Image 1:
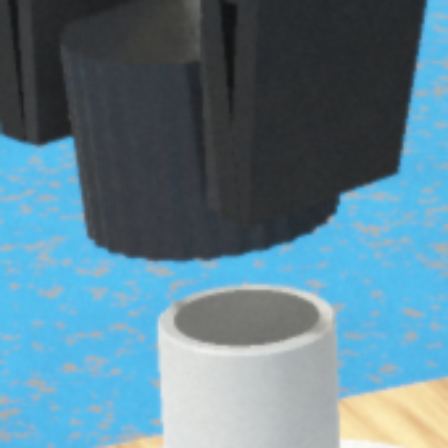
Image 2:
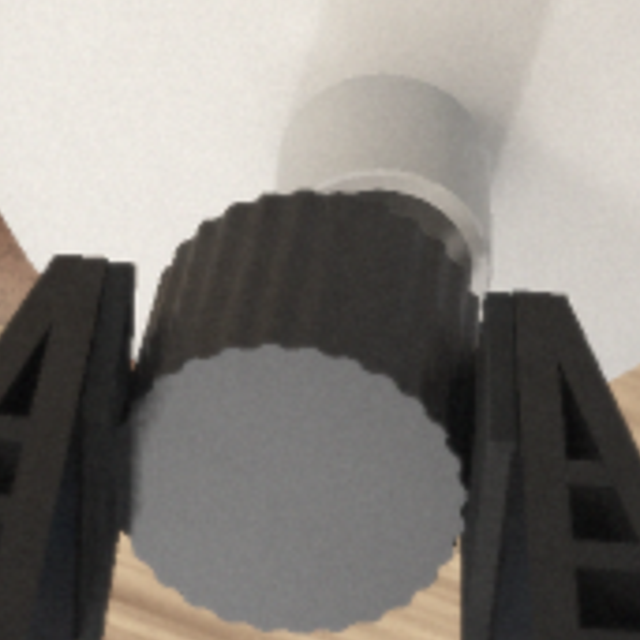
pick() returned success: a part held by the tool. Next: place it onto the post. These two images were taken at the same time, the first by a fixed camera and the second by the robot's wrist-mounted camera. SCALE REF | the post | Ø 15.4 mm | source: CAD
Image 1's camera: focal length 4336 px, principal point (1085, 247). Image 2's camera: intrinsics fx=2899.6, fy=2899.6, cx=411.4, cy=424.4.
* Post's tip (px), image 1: (246, 317)
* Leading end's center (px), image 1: (213, 215)
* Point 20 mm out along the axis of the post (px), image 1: (237, 103)
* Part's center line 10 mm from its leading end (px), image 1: (199, 108)
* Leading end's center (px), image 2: (318, 332)
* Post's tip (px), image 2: (379, 270)
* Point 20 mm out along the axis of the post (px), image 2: (373, 434)
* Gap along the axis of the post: 8.6 mm
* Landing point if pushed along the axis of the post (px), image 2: (323, 266)
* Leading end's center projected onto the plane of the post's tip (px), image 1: (217, 305)
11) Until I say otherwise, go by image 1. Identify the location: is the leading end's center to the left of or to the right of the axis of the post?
Left
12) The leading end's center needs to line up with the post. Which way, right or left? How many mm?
2.5 mm right
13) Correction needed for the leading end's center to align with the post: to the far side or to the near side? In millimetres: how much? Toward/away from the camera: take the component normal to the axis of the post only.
2.9 mm to the near side
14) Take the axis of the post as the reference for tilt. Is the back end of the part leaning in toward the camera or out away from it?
away
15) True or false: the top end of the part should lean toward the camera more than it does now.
True
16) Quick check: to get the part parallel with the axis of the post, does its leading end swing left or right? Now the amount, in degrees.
4° left
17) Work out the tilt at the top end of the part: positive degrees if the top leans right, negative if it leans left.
-4°
